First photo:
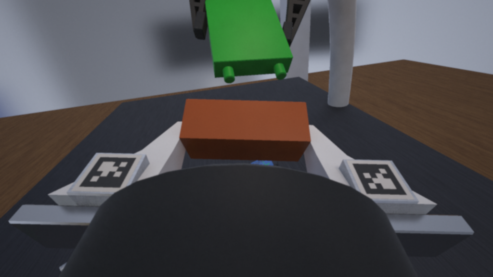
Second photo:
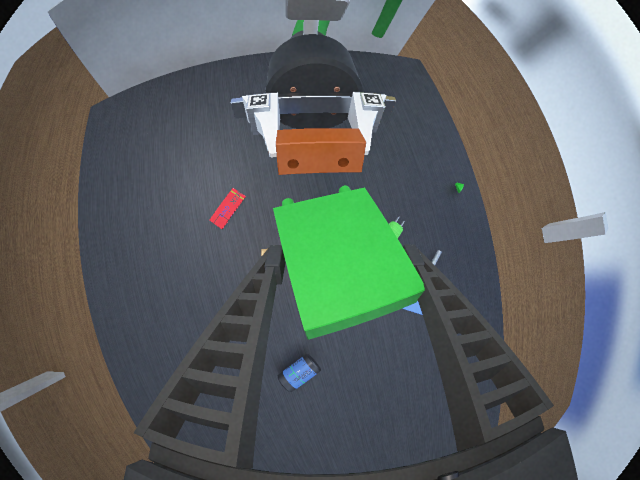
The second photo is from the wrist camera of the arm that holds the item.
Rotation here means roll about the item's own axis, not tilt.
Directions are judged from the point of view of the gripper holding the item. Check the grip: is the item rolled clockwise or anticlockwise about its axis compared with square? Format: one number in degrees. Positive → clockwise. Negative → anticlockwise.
-2
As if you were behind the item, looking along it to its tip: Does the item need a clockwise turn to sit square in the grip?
yes
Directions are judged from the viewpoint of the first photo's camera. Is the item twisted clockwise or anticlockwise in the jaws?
clockwise
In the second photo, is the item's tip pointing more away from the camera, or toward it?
away
